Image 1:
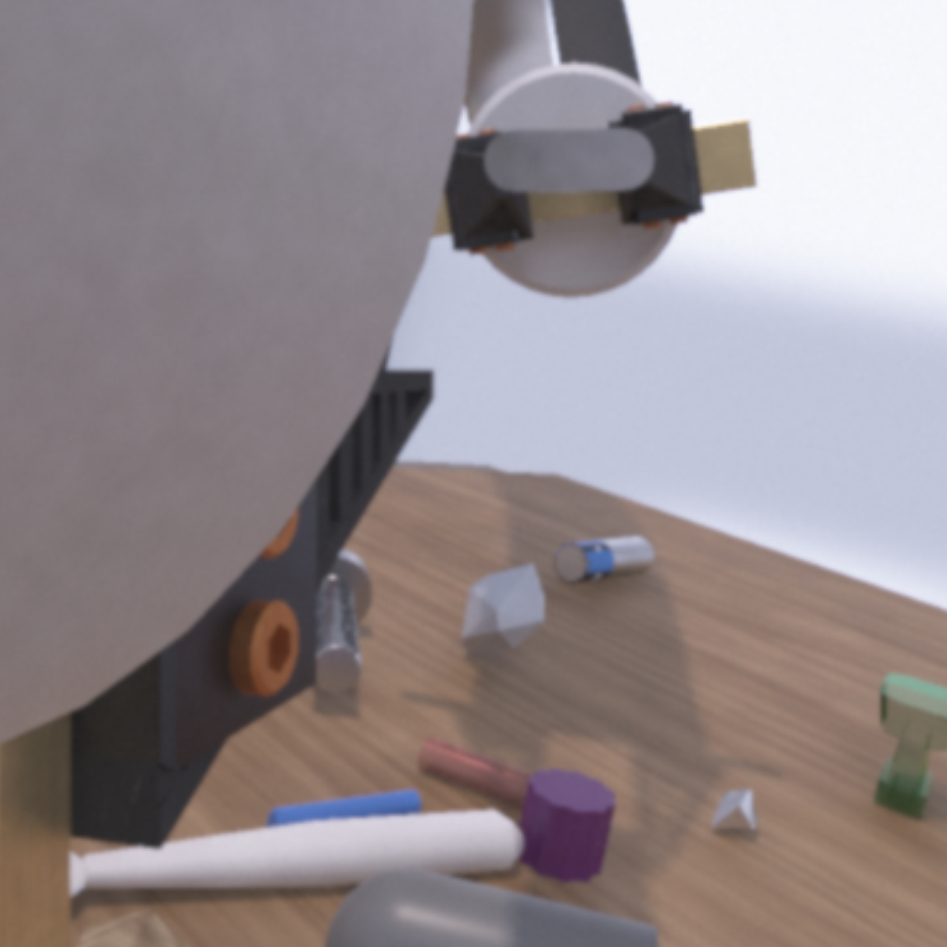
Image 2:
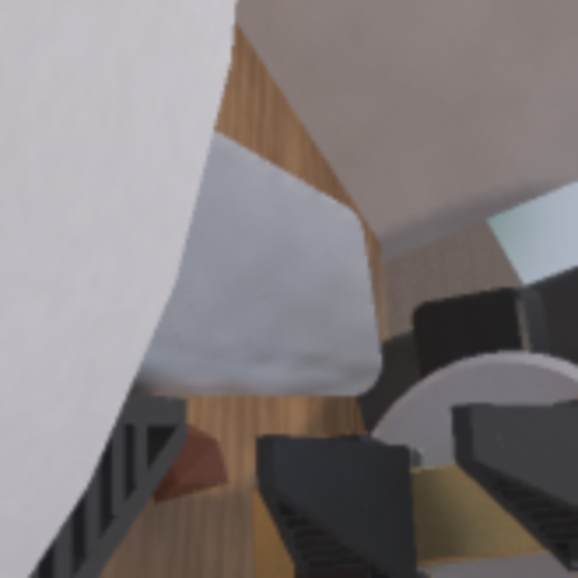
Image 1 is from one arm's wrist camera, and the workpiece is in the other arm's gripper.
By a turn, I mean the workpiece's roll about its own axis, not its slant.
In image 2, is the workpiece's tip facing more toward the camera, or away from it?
Away
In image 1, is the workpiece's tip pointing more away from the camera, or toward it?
Toward
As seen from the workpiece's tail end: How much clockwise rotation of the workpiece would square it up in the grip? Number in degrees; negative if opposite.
8
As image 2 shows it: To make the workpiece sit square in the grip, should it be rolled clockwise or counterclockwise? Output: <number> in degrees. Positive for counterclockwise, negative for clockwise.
-8
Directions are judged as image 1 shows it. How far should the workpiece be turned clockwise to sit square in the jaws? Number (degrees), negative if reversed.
-8
